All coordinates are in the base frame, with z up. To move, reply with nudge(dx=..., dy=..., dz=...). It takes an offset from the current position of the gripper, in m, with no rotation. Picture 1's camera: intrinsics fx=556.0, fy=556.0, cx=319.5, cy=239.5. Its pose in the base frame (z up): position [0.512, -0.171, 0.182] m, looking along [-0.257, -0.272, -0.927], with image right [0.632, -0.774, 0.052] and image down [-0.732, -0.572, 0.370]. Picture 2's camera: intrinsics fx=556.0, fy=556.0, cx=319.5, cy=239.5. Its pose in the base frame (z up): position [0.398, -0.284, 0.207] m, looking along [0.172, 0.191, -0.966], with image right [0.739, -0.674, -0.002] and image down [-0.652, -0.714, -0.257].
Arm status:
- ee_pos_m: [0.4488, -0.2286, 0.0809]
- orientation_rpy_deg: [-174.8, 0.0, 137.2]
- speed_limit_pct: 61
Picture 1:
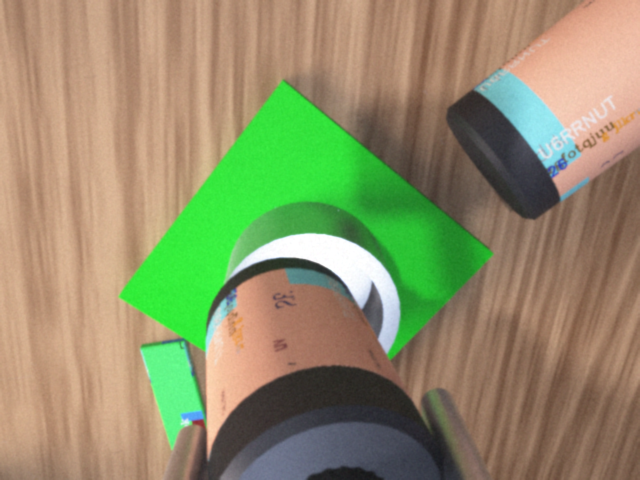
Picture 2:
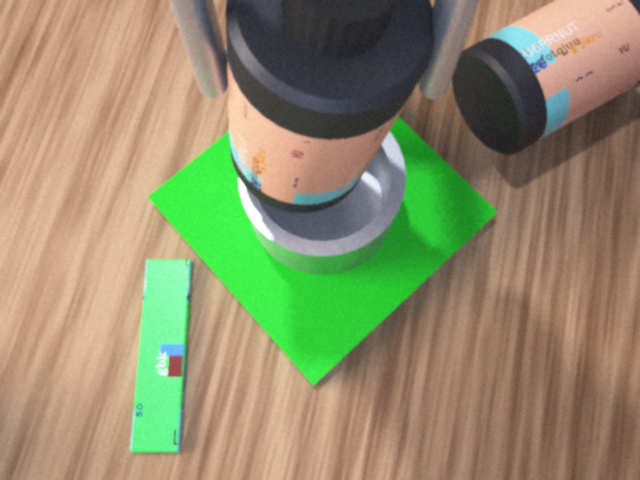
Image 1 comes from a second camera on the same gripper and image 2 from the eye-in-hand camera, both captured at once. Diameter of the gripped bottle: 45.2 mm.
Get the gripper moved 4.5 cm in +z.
nudge(dx=0.0000, dy=0.0000, dz=0.0450)
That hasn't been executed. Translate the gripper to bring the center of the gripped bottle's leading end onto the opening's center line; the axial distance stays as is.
nudge(dx=0.0023, dy=-0.0091, dz=0.0000)
